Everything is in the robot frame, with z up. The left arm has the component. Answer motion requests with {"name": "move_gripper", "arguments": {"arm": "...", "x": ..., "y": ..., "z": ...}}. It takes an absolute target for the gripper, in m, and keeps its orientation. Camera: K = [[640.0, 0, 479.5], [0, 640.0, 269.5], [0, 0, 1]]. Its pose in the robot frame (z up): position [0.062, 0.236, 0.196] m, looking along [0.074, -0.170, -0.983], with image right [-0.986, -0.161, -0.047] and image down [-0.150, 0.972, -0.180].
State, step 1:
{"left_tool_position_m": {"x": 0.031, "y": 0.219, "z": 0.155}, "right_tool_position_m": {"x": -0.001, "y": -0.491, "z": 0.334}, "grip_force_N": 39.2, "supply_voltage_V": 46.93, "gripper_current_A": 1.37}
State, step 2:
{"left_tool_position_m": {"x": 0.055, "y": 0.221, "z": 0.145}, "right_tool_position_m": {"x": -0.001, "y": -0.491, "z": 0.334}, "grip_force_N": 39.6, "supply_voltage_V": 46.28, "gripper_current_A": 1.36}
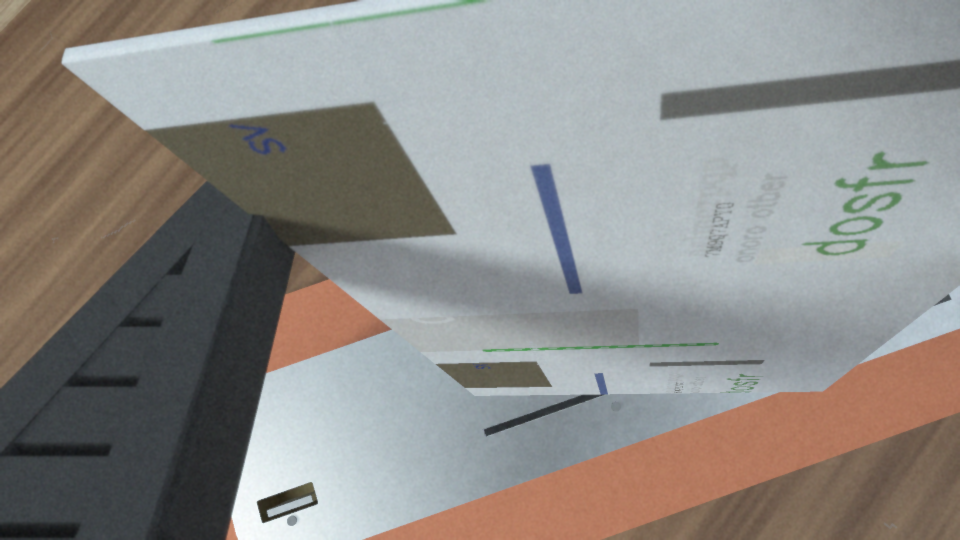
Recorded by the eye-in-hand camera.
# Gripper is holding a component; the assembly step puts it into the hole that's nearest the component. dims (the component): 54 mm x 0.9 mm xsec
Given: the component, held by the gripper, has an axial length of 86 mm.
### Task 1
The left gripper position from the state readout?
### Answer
{"x": 0.055, "y": 0.221, "z": 0.145}
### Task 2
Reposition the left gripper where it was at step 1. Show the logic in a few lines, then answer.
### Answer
Now at {"x": 0.055, "y": 0.221, "z": 0.145}
Move by {"x": -0.024, "y": -0.002, "z": 0.010}
x: 0.055 - 0.024 = 0.031
y: 0.221 - 0.002 = 0.219
z: 0.145 + 0.010 = 0.155
Answer: {"name": "move_gripper", "arguments": {"arm": "left", "x": 0.031, "y": 0.219, "z": 0.155}}
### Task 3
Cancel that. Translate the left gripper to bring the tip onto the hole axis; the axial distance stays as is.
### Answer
{"name": "move_gripper", "arguments": {"arm": "left", "x": 0.055, "y": 0.221, "z": 0.145}}
